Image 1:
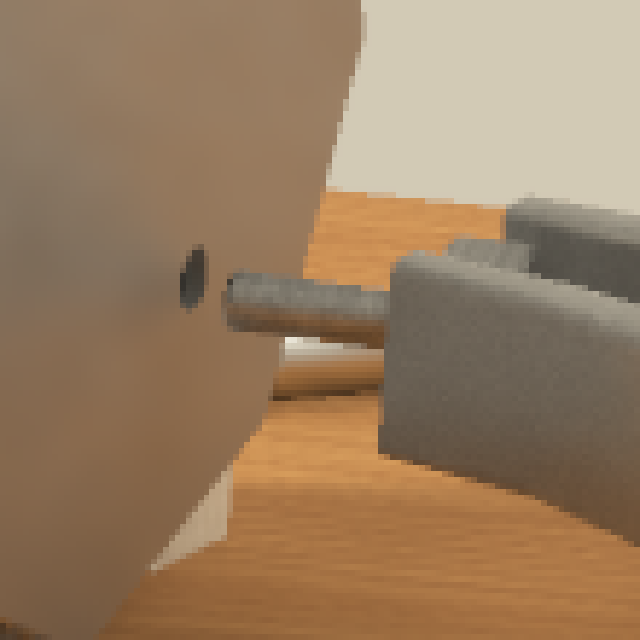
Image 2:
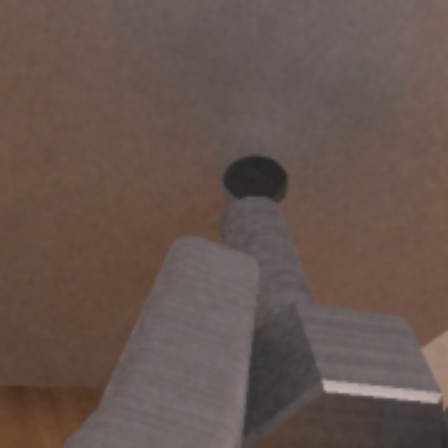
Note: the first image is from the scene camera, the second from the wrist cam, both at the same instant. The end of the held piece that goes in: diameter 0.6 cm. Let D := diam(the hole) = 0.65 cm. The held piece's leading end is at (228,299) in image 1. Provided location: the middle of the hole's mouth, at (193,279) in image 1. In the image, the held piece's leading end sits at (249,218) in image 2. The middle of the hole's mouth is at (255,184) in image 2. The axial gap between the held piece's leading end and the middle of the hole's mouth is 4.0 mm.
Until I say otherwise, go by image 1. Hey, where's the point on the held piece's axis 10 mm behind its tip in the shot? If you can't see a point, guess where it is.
(325,312)

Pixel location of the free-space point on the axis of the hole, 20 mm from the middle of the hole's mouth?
(375,315)

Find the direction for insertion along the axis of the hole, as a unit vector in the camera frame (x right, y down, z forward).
[-0.93, -0.18, 0.32]

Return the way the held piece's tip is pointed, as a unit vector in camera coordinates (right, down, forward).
[-0.98, -0.13, 0.12]

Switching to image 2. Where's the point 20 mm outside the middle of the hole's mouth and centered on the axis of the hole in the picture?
(259,316)

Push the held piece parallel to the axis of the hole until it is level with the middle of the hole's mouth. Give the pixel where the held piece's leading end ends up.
(248,195)

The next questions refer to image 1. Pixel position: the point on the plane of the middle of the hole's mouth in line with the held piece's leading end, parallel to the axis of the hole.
(192,292)

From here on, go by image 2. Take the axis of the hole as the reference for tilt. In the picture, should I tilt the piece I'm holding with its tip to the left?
No

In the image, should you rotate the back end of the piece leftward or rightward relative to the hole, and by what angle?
Leftward, 11°

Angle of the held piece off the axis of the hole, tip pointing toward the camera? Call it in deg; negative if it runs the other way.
+5

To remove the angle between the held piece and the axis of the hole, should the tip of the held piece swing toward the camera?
no

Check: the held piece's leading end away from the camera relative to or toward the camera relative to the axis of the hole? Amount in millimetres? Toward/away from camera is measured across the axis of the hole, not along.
1.2 mm away

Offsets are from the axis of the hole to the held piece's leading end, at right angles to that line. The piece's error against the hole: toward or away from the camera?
Away

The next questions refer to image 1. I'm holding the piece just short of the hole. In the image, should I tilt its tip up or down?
Up

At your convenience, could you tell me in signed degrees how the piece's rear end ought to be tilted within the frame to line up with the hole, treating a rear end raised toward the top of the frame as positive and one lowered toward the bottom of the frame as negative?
-4°

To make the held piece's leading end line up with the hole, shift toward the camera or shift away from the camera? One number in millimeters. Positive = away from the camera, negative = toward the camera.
-0.3
